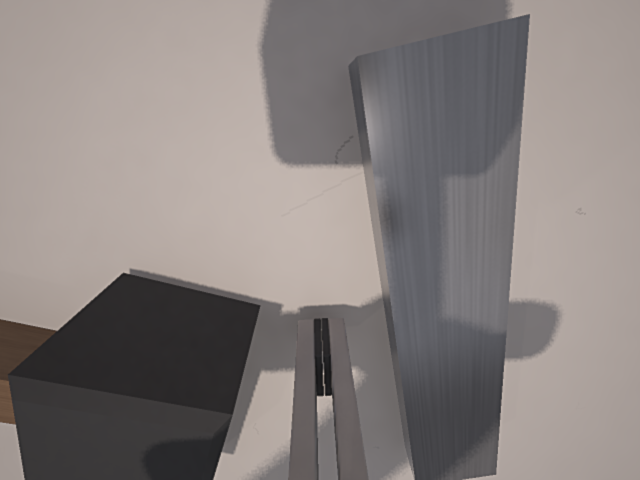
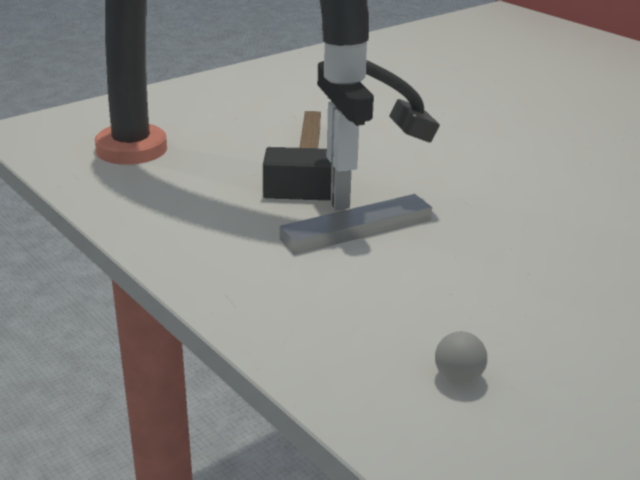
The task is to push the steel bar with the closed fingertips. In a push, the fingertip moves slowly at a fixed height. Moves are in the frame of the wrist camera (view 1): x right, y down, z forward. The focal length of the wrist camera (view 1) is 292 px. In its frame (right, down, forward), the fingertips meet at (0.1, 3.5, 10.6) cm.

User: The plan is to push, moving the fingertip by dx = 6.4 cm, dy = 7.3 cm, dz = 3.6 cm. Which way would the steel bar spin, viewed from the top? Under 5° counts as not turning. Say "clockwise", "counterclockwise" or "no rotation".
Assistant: counterclockwise

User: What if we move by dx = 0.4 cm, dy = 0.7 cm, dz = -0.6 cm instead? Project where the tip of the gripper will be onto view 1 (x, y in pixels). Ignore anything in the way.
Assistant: (332, 362)

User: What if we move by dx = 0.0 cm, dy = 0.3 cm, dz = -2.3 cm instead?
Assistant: (322, 376)

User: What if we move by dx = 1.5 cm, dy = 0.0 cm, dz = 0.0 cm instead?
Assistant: (363, 337)
